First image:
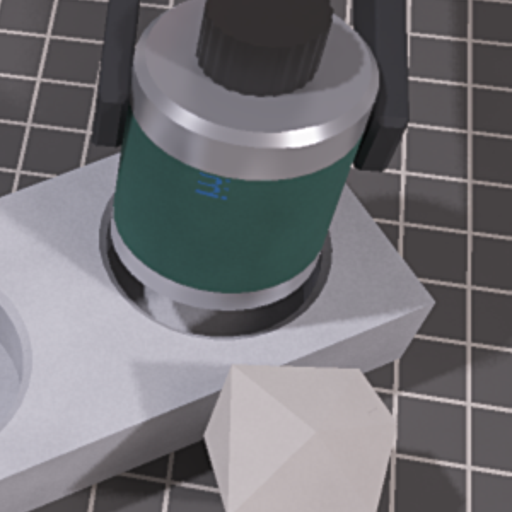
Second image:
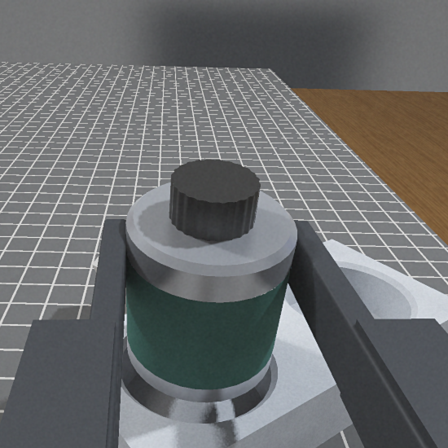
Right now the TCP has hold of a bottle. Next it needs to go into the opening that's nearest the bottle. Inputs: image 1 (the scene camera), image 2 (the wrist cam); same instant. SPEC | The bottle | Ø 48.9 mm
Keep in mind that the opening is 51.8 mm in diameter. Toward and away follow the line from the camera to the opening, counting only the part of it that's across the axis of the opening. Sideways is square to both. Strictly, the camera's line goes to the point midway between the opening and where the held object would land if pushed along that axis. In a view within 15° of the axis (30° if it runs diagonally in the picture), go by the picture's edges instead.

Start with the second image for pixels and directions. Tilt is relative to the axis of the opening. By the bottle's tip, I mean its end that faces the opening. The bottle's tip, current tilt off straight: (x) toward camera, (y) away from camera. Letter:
y

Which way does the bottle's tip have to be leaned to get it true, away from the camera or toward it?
Toward

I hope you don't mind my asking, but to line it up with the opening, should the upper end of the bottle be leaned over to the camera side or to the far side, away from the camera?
Far side

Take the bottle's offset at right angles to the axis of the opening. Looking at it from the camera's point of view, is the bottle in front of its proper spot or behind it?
behind

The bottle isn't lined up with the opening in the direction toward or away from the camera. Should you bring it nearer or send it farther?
Nearer

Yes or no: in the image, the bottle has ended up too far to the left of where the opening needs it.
No

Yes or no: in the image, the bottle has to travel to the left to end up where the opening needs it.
Yes

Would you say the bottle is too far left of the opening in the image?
No
